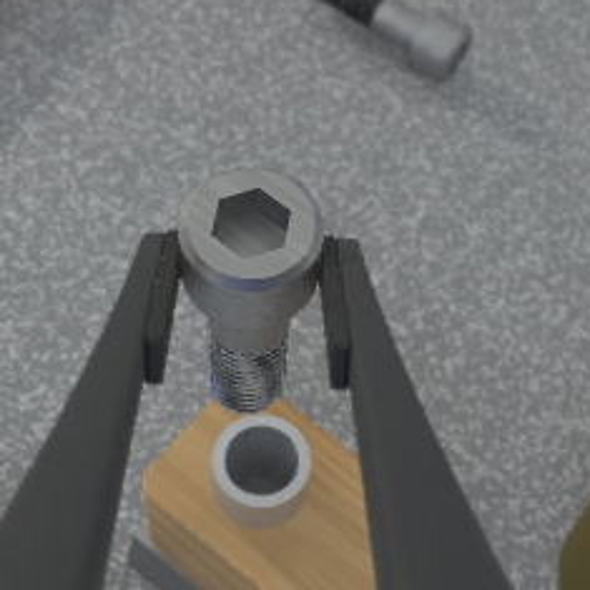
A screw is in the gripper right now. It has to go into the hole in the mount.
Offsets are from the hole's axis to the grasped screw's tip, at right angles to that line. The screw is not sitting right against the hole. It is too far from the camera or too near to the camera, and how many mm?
Too near to the camera, by 1.5 mm.
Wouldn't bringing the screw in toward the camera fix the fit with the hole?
No
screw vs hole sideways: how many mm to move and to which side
2.5 mm, right
